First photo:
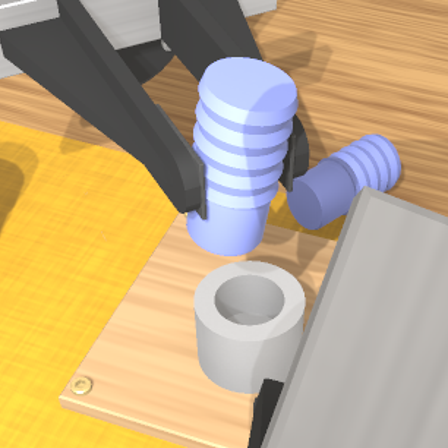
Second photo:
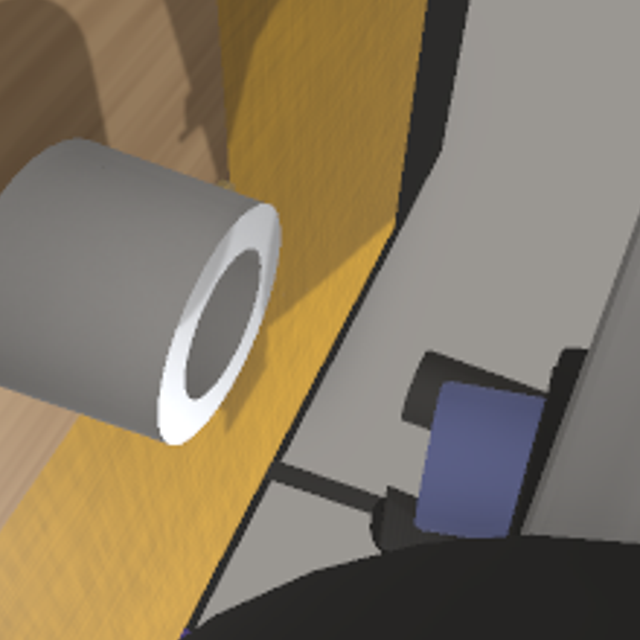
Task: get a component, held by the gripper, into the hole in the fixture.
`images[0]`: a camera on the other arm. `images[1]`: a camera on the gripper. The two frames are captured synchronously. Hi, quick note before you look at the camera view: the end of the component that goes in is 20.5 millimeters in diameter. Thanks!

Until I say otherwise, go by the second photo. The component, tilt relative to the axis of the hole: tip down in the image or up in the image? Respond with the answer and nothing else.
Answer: down
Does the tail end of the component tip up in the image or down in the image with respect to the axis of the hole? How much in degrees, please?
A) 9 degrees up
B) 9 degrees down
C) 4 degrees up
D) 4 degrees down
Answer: A
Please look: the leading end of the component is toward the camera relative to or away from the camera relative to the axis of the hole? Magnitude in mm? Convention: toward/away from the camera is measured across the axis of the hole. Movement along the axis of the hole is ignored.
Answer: away, 5 mm
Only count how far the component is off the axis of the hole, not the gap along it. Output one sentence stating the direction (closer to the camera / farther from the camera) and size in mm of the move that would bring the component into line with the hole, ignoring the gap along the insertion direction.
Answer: Move it 5 mm closer to the camera.
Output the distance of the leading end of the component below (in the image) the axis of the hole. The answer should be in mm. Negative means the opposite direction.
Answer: 7
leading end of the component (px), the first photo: (224, 230)
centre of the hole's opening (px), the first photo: (249, 299)
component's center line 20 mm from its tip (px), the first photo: (235, 166)
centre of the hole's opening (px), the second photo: (225, 323)
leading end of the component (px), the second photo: (429, 453)
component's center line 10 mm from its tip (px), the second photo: (501, 465)
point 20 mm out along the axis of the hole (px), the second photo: (369, 374)
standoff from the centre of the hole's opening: 31 mm
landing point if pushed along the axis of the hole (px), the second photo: (212, 378)
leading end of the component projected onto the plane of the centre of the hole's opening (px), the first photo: (227, 312)
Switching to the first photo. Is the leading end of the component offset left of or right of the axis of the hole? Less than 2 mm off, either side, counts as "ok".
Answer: left
